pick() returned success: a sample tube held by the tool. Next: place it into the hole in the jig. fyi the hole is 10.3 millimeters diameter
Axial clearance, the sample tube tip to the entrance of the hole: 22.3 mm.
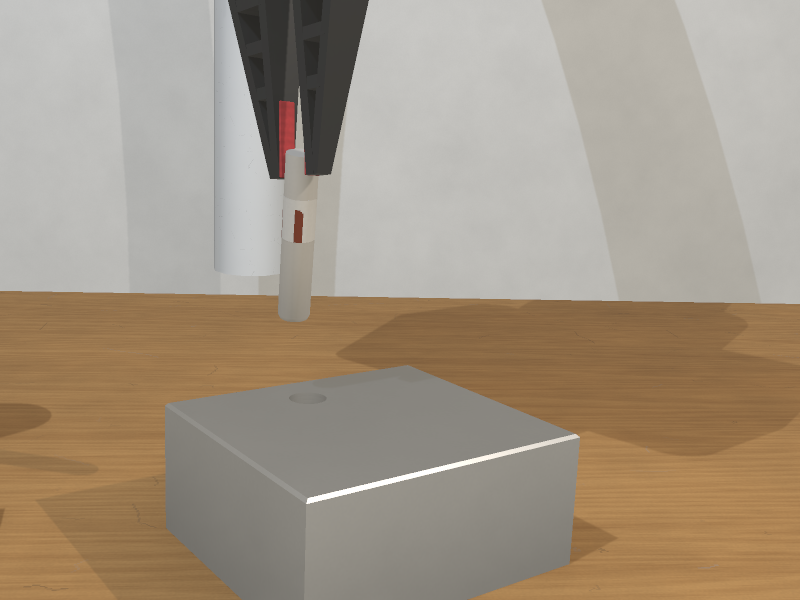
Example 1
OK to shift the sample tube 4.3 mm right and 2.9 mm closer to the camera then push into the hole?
No. Tilt the sample tube's rear end 2° left and 11° farther from the camera, pivoting on its tip. Then make that move, and push it straight in.

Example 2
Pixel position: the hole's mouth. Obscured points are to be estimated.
[307, 398]

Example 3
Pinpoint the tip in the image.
[293, 316]

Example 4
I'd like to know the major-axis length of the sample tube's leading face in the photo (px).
29 px

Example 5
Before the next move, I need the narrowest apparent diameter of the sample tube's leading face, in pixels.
12 px

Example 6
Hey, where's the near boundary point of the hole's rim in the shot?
[307, 404]

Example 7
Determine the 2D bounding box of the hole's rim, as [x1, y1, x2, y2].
[289, 392, 326, 403]

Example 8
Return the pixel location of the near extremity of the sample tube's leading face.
[293, 322]

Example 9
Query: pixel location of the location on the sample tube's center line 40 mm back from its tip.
[301, 173]

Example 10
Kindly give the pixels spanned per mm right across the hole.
3.7

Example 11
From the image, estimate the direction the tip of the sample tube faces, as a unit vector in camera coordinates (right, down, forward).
[-0.09, 0.92, 0.38]

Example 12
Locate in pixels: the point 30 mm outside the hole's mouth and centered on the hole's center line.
[310, 290]

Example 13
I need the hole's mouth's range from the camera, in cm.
26.9 cm

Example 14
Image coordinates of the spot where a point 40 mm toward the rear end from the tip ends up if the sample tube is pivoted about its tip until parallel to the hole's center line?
[296, 168]

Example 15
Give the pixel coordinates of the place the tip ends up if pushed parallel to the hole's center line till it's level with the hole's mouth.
[292, 394]
